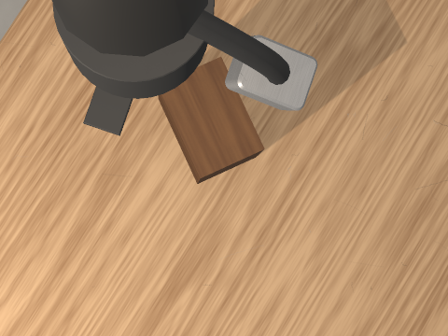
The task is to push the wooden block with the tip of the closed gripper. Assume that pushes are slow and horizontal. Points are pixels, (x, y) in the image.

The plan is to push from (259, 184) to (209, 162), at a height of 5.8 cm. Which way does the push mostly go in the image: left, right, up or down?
left

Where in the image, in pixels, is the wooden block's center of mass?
(208, 122)

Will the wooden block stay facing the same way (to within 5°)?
No
